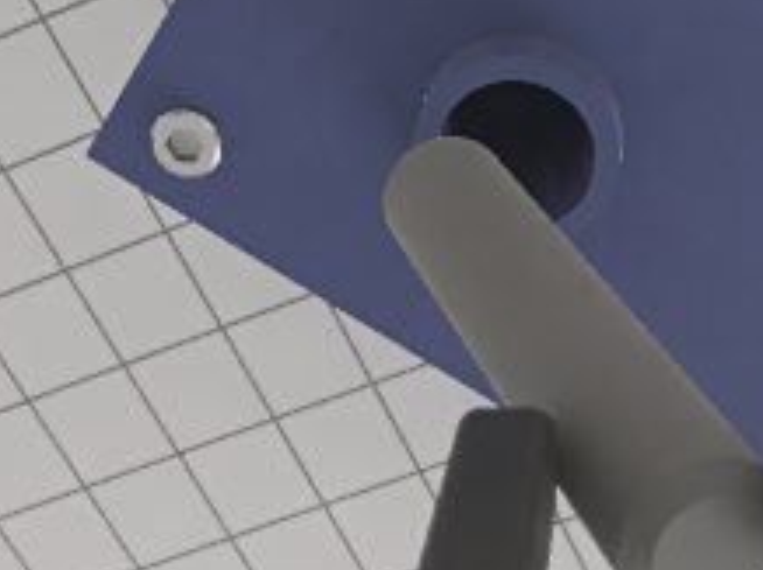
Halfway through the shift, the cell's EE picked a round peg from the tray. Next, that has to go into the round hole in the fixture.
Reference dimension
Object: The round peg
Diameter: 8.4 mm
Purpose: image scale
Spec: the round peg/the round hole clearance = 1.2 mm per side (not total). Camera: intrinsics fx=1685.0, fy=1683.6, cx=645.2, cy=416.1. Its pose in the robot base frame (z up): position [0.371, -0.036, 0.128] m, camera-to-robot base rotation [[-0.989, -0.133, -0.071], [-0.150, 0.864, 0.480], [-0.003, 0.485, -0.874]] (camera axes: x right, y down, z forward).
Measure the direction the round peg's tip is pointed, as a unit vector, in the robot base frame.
[0.36, 0.05, -0.93]
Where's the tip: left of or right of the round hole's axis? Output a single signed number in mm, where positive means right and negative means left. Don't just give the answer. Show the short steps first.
Tip at (441, 191), round hole at (516, 157)
Gap along the axis ≈ 5.1 mm
Pushed straight in, it lands at (449, 164)
Its miss has a component of 63.0 px left
Scale that way ≈ 14.79 px/mm
Offset = 63.0 / 14.79 = 4.3 mm
=> -4.3
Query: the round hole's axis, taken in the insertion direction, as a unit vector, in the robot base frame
[0.00, 0.00, -1.00]
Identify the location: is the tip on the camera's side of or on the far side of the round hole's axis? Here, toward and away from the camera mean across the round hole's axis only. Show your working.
Tip at (441, 191), round hole at (516, 157)
Gap along the axis ≈ 5.1 mm
Pushed straight in, it lands at (449, 164)
Its miss has a component of 23.5 px away from the camera
Scale that way ≈ 13.78 px/mm
Offset = 23.5 / 13.78 = 1.7 mm
=> far side
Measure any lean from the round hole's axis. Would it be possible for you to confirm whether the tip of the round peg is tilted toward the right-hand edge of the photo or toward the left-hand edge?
It is tilted toward the left-hand edge.
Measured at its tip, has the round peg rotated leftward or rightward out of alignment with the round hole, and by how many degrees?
Leftward, 21°
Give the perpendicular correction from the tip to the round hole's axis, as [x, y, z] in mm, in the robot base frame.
[-4.4, -1.2, 0.0]
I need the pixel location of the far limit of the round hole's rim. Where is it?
(497, 228)
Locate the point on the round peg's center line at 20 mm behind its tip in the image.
(536, 316)
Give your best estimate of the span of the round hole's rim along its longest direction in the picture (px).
160
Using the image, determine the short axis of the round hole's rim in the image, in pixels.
148
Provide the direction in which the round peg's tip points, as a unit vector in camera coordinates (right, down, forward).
[-0.36, -0.46, 0.81]
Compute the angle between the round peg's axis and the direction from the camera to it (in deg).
26
